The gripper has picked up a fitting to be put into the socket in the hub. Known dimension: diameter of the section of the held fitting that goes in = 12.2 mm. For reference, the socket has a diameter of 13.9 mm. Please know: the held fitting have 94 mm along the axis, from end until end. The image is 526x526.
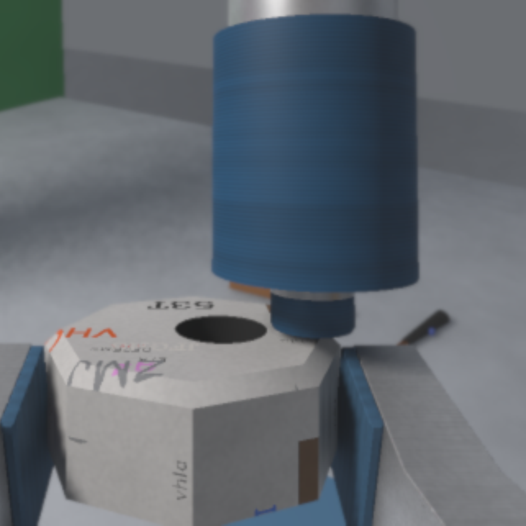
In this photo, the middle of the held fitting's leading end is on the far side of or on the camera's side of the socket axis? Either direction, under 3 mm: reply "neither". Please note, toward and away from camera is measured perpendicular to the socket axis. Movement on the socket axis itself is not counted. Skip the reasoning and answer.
neither

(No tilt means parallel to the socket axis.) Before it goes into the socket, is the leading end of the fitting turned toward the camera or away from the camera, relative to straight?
toward

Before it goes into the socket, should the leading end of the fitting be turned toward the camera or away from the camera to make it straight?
away

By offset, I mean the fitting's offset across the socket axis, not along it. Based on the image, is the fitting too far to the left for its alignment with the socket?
No

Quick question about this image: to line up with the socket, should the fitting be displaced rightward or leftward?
It should be displaced leftward.
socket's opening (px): (220, 328)
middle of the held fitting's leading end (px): (312, 327)
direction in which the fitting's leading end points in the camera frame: [-0.01, 1.00, -0.06]
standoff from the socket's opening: 1.0 mm
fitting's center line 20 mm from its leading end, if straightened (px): (312, 190)
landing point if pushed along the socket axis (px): (312, 334)
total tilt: 2.5°
